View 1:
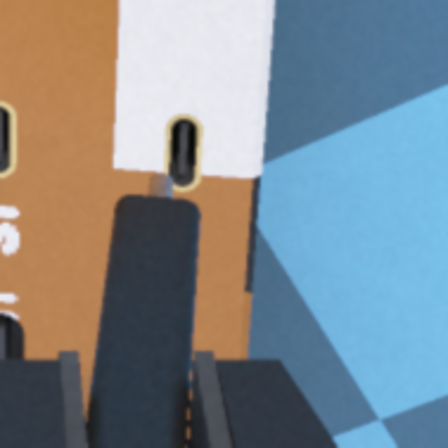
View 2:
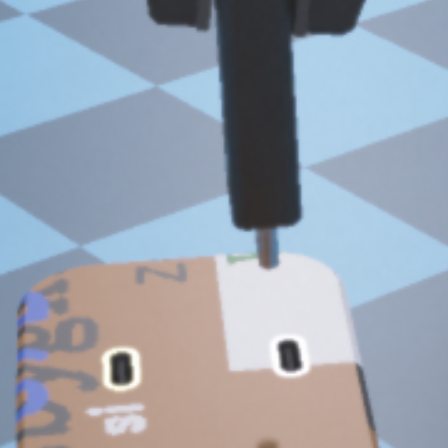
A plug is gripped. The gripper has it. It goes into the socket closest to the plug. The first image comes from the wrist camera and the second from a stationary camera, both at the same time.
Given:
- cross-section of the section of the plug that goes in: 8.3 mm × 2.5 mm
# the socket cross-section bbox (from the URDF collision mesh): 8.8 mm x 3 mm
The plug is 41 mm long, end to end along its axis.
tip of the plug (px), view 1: [160, 204]
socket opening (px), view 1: [183, 152]
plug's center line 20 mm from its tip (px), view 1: [147, 337]
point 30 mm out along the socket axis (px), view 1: [176, 325]
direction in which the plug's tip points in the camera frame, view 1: [0.16, -0.44, 0.89]
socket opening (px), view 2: [289, 355]
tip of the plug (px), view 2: [267, 253]
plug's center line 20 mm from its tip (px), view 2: [258, 107]
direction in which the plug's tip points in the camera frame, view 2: [0.02, 0.91, 0.42]
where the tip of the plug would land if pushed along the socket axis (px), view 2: [270, 349]
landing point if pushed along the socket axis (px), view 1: [164, 135]
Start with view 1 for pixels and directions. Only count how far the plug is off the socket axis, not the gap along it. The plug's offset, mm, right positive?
-2.1 mm
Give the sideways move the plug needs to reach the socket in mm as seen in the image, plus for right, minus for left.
+2.1 mm
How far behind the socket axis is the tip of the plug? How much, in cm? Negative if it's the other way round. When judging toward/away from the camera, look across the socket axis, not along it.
-0.20
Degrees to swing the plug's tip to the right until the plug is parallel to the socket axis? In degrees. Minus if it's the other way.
-1.5
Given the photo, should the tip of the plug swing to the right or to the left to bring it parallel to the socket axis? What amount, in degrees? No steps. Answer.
1.5° left
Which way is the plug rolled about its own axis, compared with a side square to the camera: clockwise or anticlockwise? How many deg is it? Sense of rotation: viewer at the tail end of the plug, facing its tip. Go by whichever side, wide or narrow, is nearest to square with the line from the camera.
2.2° anticlockwise
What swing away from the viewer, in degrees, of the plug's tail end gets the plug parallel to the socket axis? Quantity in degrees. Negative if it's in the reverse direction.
-3.3
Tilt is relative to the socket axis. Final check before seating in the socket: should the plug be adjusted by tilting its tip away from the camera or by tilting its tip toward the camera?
It should be adjusted by tilting its tip 3.3° away from the camera.
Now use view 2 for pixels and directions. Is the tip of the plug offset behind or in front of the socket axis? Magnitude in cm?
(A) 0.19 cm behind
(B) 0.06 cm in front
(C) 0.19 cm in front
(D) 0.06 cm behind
A
